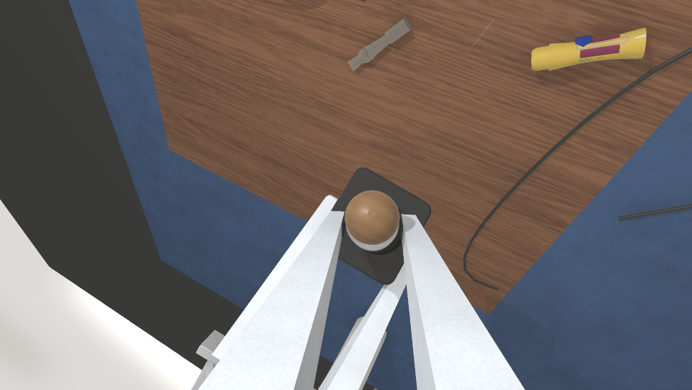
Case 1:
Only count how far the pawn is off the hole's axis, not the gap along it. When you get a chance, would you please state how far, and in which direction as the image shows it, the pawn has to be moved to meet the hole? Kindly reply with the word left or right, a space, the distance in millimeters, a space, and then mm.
right 3.8 mm
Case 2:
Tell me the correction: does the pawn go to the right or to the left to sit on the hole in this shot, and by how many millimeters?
To the right, 3.8 millimeters
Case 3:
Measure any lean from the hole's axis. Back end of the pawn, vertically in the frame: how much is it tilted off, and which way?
5°, up
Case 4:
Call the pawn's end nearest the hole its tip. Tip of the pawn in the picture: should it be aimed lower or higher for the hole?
higher
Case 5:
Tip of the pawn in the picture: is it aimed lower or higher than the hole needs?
lower
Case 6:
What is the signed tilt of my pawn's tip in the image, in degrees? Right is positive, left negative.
6°
